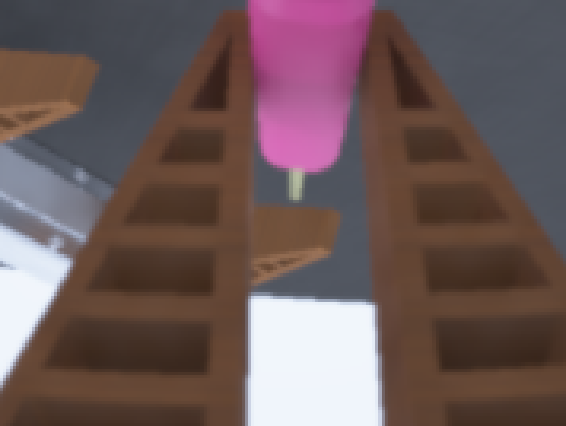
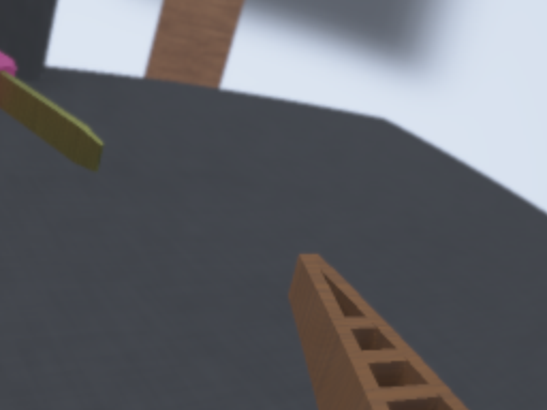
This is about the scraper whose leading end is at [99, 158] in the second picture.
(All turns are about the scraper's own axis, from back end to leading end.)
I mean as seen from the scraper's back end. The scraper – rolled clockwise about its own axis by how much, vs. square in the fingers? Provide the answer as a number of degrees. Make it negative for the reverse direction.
+8.2
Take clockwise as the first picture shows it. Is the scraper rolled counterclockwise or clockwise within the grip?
clockwise
